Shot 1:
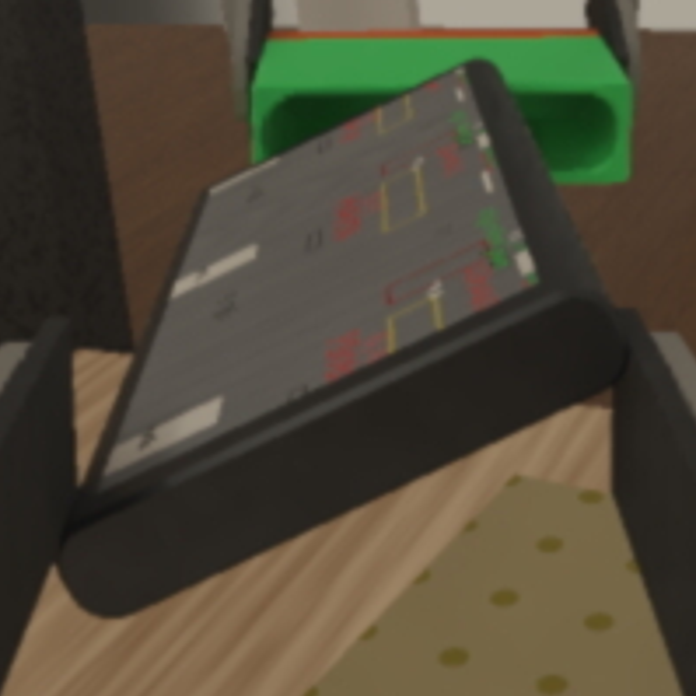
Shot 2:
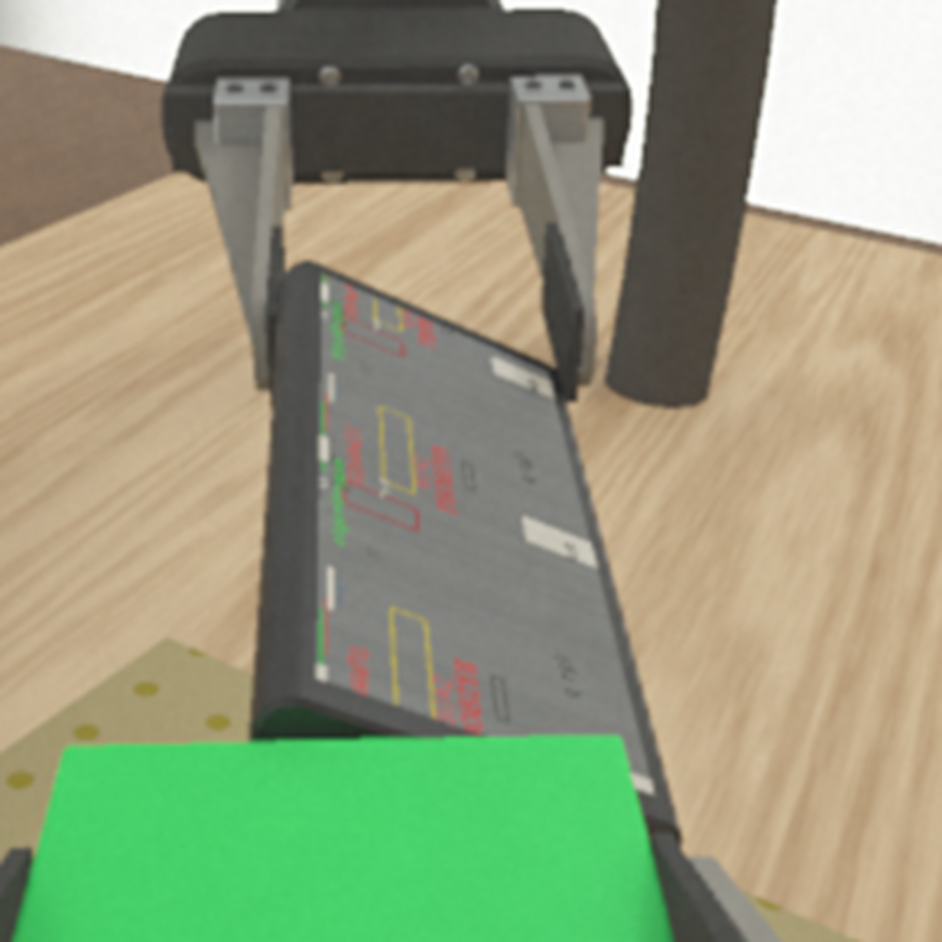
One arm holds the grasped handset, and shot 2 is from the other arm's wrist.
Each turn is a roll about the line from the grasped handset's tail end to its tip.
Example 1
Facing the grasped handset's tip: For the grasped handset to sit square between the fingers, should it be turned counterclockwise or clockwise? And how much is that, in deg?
25.8° counterclockwise

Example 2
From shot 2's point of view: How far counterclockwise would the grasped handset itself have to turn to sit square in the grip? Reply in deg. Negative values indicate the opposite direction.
+25.8

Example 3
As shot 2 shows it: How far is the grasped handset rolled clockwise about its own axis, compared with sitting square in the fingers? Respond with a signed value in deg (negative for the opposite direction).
+25.8

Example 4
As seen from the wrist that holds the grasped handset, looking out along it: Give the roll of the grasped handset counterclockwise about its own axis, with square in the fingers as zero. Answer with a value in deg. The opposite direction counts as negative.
+25.8
